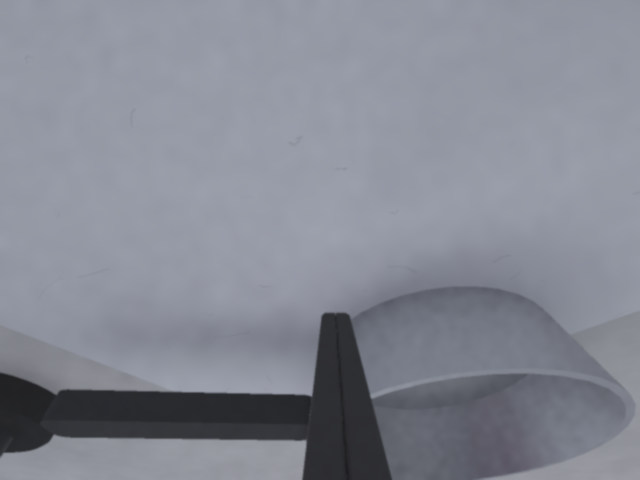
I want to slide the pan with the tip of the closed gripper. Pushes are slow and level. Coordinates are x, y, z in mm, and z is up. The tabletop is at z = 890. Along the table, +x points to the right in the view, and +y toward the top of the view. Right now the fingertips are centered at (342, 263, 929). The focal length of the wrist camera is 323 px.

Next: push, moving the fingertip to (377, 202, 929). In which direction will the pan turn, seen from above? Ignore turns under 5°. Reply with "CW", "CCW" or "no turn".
no turn
